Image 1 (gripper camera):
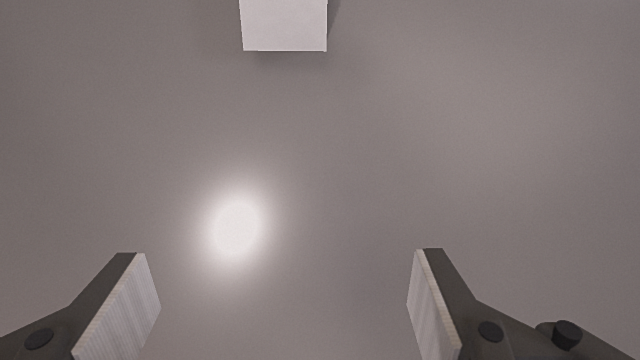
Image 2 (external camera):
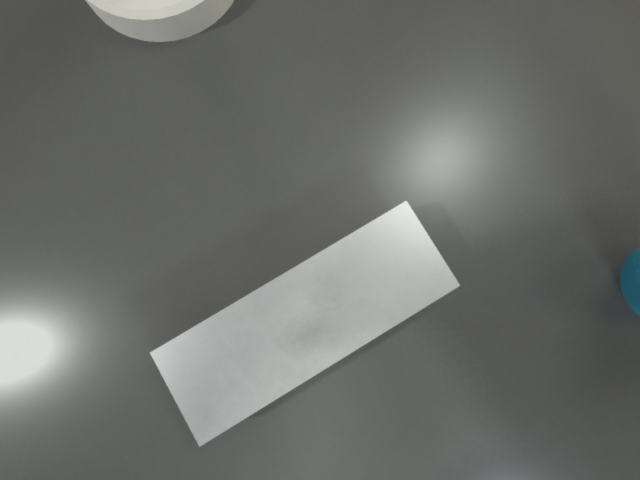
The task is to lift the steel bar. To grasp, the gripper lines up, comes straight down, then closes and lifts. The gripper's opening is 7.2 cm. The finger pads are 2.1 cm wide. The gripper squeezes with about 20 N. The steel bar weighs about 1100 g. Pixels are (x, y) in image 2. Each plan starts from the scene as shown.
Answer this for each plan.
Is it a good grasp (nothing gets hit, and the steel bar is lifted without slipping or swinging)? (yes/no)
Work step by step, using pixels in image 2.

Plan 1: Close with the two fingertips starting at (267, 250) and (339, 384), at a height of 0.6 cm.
Way in: clear.
The fingers overlap it by 2.0 cm from their tips.
Width at the pads: 4.4 cm
Once gripped, the pads press on it head-on.
Weight: about 1100 g
Center of mass: (307, 316), 0.3 cm horizontally from the middle of where it's gripped
The pads can hold that.
Answer: yes

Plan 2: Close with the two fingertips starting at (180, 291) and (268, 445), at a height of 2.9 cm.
Way in: clear.
Between the pads: nothing. They close 0.4 cm short of it.
Answer: no

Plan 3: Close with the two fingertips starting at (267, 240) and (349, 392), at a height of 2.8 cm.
Way in: clear.
Between the pads: nothing. They close 0.3 cm short of it.
Answer: no

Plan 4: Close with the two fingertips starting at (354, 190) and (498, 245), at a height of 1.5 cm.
Way in: clear.
The fingers overlap it by 1.0 cm from their tips.
They meet a corner or a slope.
That's too steep for friction to hold.
Answer: no

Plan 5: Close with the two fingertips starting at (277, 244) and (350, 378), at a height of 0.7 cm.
Way in: clear.
The fingers overlap it by 1.9 cm from their tips.
Width at the pads: 4.4 cm
Once gripped, the pads press on it head-on.
Weight: about 1100 g
Center of mass: (307, 316), 0.3 cm horizontally from the middle of where it's gripped
The pads can hold that.
Answer: yes
